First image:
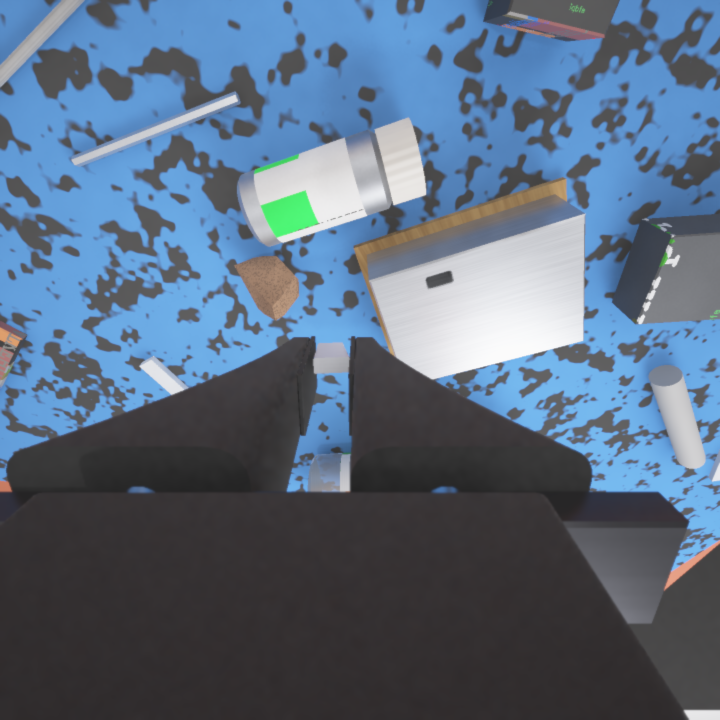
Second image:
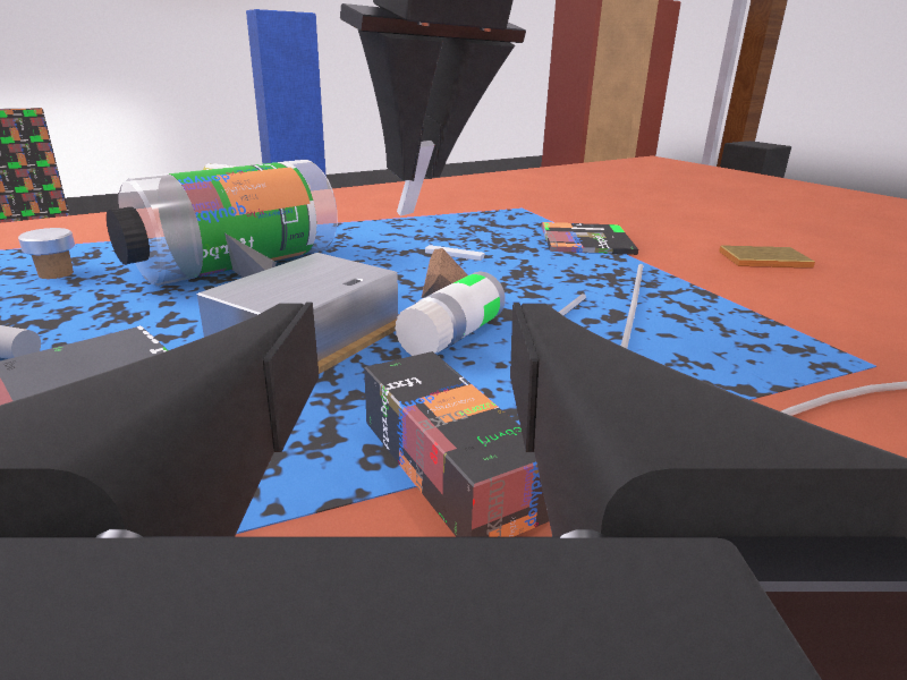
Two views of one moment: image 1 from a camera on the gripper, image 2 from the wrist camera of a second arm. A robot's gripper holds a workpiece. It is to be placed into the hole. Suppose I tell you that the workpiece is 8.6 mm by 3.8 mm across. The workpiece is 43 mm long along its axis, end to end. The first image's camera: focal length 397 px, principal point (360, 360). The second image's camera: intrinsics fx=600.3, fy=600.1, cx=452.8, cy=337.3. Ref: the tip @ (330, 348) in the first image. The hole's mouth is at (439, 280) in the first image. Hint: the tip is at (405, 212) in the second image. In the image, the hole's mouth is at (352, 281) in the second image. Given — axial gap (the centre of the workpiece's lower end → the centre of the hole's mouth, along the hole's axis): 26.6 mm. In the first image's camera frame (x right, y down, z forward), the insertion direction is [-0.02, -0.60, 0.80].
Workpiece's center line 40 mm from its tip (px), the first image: (331, 363)
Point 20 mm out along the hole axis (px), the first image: (449, 305)
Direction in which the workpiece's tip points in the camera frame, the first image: [-0.08, -0.12, 0.99]
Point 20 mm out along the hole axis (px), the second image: (350, 242)
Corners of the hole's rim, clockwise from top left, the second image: (342, 283), (355, 278), (363, 280), (350, 285)
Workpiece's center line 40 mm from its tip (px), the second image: (424, 148)
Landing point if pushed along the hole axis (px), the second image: (405, 260)
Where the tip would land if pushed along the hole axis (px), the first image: (333, 309)

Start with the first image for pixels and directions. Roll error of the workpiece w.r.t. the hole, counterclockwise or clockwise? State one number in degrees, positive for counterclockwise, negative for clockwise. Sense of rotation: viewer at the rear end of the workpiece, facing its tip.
-18

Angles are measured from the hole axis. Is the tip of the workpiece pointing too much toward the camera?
No

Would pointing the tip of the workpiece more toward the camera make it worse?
No

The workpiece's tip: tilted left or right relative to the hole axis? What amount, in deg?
Left, 8°

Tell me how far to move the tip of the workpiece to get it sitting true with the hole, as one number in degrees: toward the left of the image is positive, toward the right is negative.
-8°

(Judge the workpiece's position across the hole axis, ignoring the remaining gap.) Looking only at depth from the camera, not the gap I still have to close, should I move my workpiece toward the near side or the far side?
Toward the near side.

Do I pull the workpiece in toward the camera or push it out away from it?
Pull it in toward the camera, 5.5 mm.

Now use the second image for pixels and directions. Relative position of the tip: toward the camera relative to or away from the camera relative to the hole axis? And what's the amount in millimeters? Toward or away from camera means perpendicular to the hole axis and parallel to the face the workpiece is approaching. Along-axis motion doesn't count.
Away, 32.8 mm

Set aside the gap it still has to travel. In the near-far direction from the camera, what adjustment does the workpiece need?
Move it nearer the camera.
